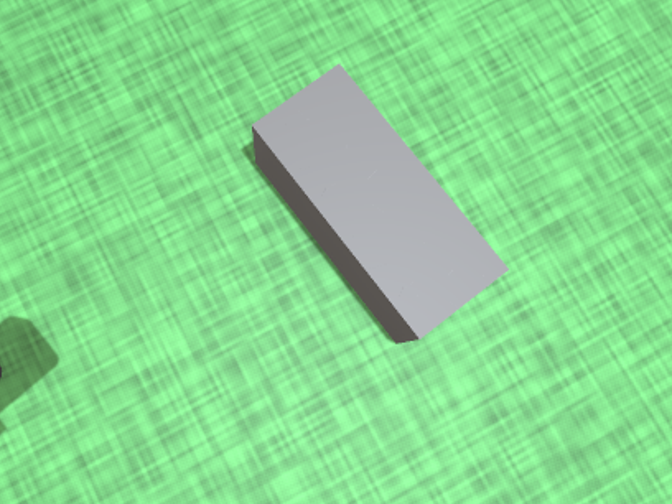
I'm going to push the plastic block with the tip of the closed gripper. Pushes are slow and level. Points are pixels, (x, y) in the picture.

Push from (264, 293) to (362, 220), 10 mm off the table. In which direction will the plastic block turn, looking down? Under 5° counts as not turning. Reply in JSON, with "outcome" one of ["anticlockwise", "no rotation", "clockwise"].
{"outcome": "no rotation"}
